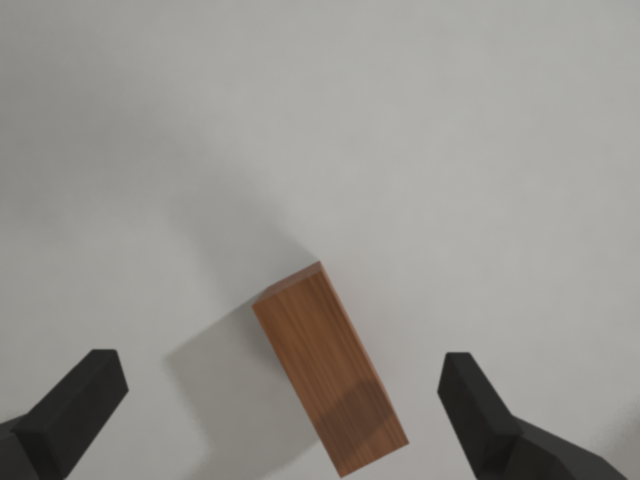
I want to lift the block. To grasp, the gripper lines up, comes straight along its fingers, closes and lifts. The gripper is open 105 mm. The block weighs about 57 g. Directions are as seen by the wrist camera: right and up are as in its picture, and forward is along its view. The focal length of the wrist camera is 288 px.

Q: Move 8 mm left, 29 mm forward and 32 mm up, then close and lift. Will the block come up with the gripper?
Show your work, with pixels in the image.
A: Open fingertips: (150, 266) and (394, 269)
Their height above the table: 27 mm
Way in: clear.
The fingers overlap it by 17 mm from their tips.
They meet a corner or a slope.
That's too steep for friction to hold.
Answer: No

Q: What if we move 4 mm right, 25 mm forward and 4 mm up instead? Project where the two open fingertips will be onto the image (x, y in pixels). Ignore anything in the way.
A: (173, 334) and (424, 337)

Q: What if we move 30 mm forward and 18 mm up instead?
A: (171, 298) and (411, 301)
